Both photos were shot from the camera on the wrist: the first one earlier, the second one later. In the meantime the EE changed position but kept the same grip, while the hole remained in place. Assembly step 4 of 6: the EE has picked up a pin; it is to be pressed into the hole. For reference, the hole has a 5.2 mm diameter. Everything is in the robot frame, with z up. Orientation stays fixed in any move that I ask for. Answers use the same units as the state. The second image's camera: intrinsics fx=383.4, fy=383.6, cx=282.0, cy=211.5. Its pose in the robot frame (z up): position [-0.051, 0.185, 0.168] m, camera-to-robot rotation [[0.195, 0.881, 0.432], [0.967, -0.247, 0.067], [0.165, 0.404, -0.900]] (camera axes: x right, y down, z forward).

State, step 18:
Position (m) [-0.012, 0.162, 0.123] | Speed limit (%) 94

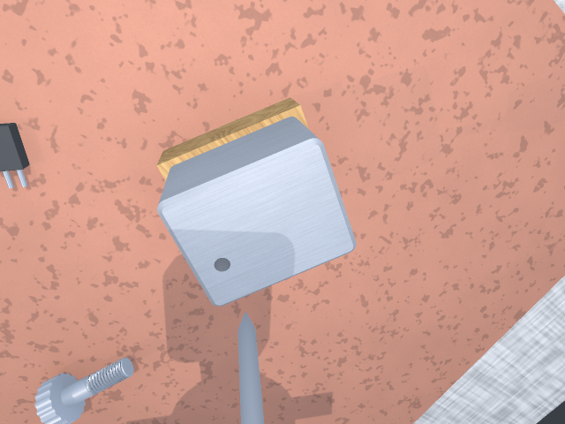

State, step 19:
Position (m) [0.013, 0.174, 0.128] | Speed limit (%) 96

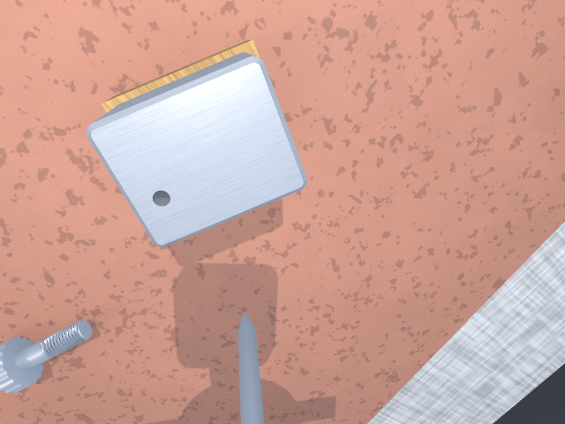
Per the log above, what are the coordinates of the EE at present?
[0.013, 0.174, 0.128]
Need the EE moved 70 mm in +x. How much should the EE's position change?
[0.070, 0.000, 0.000]
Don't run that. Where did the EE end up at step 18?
[-0.012, 0.162, 0.123]
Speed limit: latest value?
96%
